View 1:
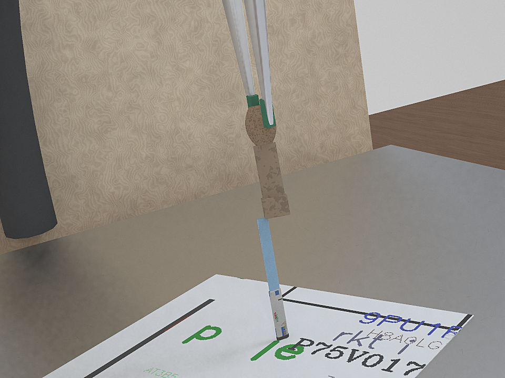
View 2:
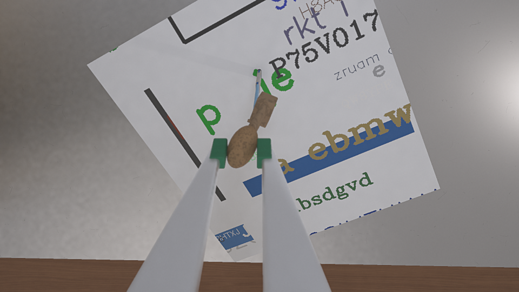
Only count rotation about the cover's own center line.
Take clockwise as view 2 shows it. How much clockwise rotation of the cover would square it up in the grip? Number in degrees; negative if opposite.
-20

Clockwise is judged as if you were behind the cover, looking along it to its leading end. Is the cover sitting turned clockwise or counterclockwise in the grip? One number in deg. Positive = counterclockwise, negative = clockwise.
-20

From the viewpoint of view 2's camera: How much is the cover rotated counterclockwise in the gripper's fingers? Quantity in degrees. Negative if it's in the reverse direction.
-20

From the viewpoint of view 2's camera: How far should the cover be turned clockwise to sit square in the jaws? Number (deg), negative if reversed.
-20
